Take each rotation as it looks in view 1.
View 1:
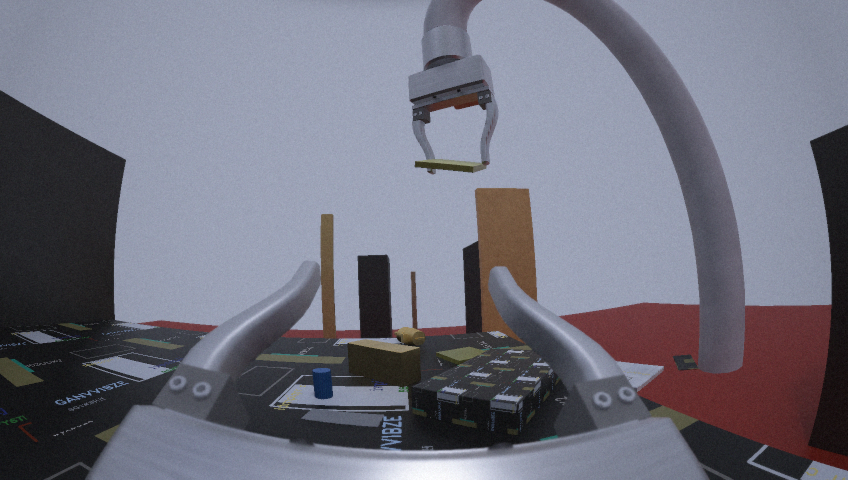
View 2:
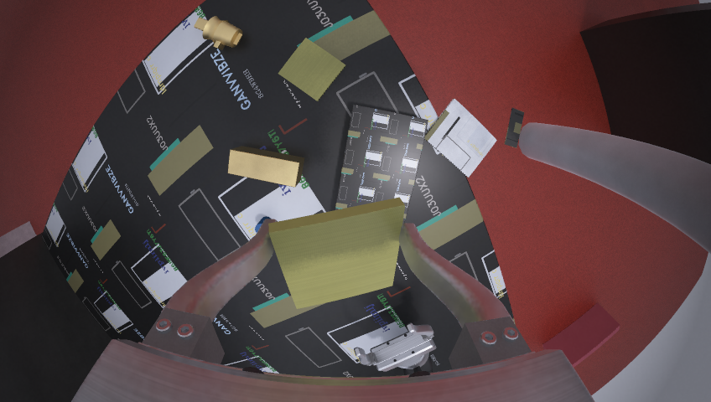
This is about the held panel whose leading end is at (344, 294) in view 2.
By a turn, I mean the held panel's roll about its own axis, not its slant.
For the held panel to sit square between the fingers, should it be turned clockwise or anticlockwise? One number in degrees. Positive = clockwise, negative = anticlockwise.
-15
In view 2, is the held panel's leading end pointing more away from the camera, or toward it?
Away
